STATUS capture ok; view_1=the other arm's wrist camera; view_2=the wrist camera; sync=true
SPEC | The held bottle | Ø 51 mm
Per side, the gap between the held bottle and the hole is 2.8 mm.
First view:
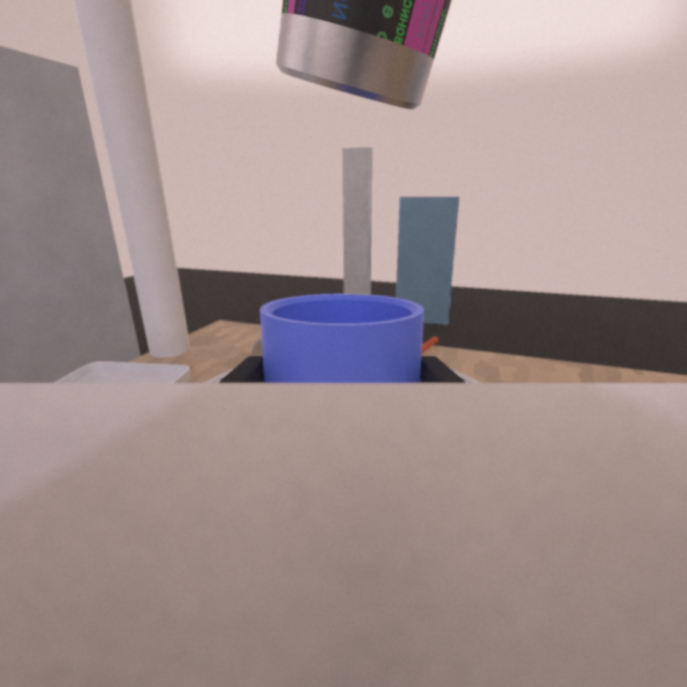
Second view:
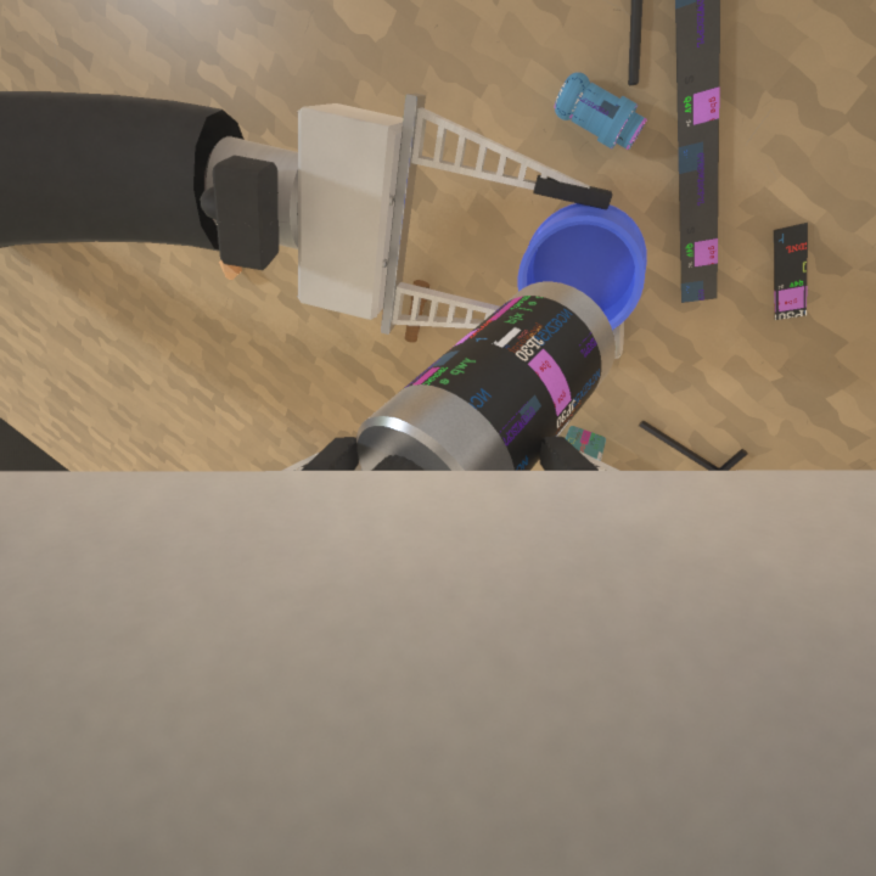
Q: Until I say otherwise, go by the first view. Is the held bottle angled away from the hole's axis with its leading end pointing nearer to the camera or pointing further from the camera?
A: further
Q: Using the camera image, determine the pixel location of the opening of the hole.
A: [342, 306]
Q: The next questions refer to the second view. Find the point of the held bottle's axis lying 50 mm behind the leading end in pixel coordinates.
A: [494, 402]
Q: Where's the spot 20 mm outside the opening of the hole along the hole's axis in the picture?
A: [575, 293]
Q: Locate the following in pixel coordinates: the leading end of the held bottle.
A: [558, 338]
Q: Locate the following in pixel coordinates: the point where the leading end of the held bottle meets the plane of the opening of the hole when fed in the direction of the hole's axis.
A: [574, 285]
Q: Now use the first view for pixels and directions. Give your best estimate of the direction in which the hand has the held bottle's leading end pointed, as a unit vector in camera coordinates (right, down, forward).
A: [-0.23, 0.80, 0.55]
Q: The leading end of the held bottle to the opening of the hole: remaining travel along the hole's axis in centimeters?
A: 7.61 cm
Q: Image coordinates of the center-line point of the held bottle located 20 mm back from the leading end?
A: [363, 18]
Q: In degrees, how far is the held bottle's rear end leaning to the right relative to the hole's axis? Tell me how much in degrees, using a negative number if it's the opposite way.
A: 14
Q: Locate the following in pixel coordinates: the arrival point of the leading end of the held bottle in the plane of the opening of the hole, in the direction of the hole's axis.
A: [347, 307]
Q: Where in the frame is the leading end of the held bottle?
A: [348, 90]
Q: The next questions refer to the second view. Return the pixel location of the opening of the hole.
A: [578, 281]
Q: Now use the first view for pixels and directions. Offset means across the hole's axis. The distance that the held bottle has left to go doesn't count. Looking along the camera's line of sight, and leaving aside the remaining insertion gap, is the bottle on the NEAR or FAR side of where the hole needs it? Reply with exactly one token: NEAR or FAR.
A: NEAR
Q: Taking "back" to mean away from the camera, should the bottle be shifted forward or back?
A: back
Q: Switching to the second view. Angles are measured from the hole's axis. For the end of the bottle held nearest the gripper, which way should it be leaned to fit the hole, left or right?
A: right
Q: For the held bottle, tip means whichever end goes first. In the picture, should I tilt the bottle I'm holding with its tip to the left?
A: Yes
